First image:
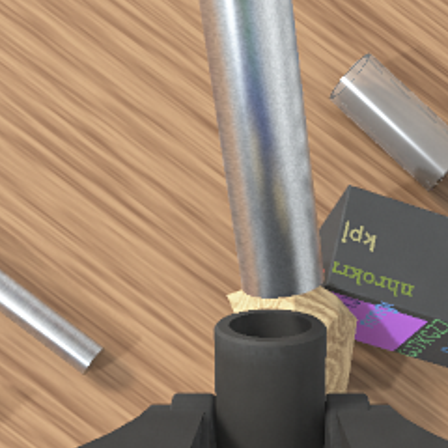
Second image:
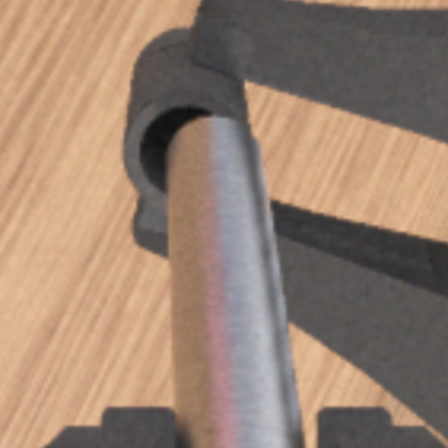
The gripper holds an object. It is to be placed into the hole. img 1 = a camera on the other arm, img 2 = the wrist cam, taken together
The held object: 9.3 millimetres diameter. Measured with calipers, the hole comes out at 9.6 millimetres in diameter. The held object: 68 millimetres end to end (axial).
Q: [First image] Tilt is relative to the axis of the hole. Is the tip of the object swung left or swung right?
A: It's swung right.
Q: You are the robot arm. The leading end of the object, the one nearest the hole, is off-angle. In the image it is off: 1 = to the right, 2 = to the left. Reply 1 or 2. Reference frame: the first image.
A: 1
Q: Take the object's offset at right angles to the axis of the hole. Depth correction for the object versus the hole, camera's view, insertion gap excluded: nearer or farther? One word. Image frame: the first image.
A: farther
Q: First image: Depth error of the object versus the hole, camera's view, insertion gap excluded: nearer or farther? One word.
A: nearer
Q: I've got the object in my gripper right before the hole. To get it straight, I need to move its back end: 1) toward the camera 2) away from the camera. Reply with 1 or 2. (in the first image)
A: 2
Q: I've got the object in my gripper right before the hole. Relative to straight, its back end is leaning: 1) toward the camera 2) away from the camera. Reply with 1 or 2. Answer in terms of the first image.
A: 1
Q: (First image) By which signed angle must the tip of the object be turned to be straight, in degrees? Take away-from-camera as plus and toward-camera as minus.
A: -4°
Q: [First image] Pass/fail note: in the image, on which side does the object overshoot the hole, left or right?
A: Right
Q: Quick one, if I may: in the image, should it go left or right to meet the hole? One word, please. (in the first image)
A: left
